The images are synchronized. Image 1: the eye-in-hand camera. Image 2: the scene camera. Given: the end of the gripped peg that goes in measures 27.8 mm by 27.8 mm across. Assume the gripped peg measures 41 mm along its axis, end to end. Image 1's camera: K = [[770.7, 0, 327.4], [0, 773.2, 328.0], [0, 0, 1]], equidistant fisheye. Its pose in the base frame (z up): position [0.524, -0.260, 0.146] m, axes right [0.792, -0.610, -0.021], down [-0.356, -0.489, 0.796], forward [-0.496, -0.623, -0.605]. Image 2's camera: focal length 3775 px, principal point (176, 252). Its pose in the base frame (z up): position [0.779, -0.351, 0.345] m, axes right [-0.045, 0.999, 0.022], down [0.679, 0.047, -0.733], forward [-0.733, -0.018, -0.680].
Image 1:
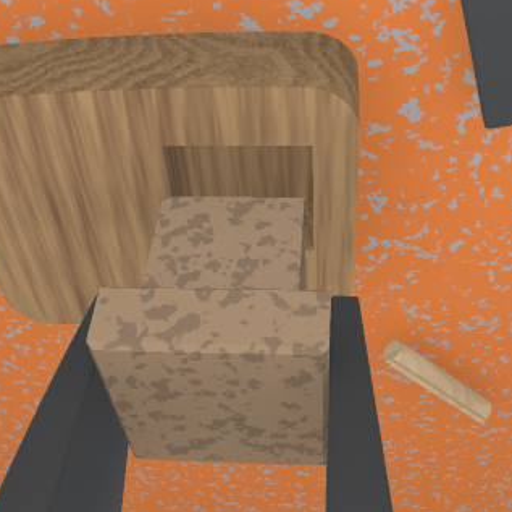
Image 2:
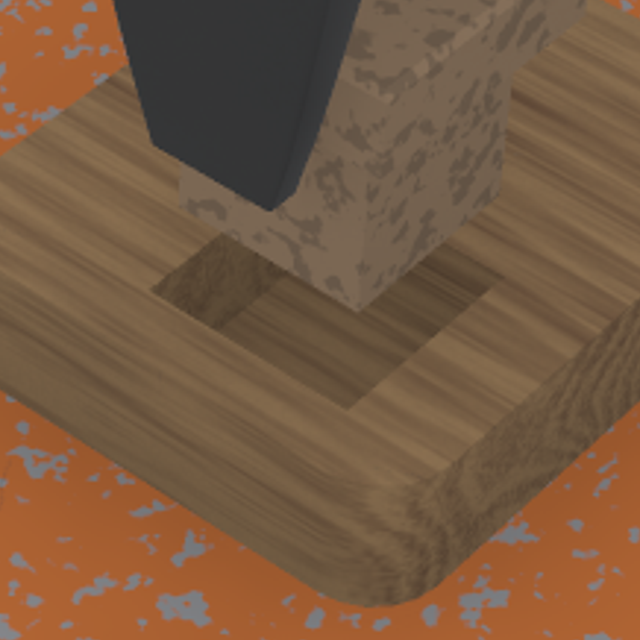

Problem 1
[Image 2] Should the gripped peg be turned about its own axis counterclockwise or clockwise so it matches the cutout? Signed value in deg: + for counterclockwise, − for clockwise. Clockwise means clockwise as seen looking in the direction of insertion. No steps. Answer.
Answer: 0
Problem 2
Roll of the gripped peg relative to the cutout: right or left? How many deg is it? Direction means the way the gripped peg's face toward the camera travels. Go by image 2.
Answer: 0°
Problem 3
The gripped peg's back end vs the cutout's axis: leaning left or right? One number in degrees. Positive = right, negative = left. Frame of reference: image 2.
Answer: 0
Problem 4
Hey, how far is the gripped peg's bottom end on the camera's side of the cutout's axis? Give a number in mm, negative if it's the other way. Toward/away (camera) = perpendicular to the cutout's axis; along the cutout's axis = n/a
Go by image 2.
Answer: 2
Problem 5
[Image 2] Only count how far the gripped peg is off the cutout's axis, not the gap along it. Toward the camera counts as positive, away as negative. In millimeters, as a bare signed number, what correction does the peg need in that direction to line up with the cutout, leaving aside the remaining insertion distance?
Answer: -2
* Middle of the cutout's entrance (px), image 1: (242, 200)
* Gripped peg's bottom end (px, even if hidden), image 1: (239, 242)
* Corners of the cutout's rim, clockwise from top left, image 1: (162, 146), (312, 146), (313, 250), (181, 248)
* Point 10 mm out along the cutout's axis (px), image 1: (237, 232)
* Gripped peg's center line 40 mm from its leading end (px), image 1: (218, 407)
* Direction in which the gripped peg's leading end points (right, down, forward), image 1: [0.02, -0.79, 0.61]
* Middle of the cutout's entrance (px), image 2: (326, 283)
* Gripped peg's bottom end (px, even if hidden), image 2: (339, 208)
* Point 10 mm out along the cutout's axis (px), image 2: (330, 224)
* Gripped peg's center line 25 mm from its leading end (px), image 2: (350, 50)
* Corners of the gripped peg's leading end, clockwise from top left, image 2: (192, 213), (323, 112), (484, 203), (355, 310)
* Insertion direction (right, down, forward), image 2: [-0.02, 0.73, 0.68]
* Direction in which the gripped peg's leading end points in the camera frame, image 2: [-0.02, 0.73, 0.68]
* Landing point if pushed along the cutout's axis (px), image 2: (333, 293)
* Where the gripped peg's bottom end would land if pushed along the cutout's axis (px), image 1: (245, 195)
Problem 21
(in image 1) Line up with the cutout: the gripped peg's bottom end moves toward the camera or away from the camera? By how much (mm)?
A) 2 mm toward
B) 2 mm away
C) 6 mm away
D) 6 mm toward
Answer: B
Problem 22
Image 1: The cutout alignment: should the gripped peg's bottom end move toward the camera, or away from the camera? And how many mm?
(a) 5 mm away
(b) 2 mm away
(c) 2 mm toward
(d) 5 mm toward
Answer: b
